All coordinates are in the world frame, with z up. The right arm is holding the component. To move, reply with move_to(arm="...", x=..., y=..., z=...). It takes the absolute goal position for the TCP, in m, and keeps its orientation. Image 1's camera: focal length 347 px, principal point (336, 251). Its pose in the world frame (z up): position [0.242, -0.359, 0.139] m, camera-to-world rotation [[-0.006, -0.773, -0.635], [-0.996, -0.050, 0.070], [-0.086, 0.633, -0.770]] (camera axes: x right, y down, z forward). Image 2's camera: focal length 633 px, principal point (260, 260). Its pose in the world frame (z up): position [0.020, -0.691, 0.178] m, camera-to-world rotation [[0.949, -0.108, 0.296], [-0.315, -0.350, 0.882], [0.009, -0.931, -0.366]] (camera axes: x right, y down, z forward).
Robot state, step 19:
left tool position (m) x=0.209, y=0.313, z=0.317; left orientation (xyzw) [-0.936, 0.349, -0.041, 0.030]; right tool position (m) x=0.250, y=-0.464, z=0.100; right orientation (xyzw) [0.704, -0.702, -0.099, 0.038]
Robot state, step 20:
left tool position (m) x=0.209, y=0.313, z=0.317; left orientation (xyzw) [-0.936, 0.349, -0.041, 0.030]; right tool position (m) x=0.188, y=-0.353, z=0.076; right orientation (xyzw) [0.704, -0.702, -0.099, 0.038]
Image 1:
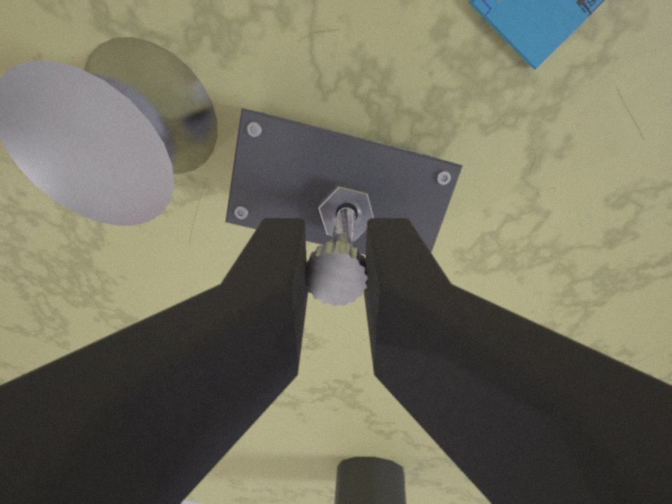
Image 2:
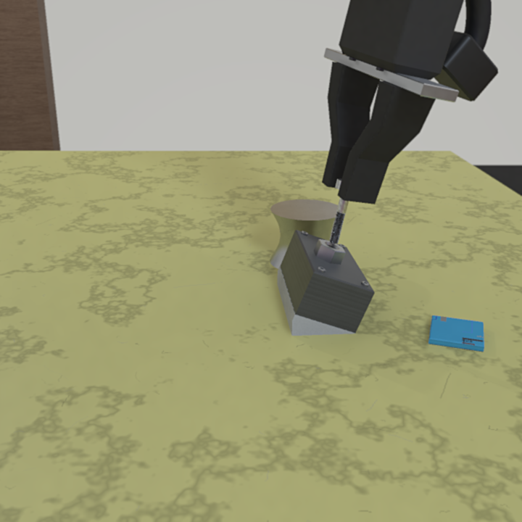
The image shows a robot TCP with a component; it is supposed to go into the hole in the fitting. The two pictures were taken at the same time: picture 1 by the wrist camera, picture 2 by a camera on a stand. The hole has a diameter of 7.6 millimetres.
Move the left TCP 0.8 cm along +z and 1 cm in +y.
move_to(arm="left", x=0.209, y=0.323, z=0.325)

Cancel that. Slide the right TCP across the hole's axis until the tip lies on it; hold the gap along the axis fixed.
move_to(arm="right", x=0.188, y=-0.353, z=0.076)

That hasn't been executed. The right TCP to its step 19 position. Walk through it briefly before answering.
Now at x=0.188, y=-0.353, z=0.076
Move by x=0.062, y=-0.111, z=0.024
x: 0.188 + 0.062 = 0.250
y: -0.353 - 0.111 = -0.464
z: 0.076 + 0.024 = 0.100
Answer: move_to(arm="right", x=0.250, y=-0.464, z=0.100)
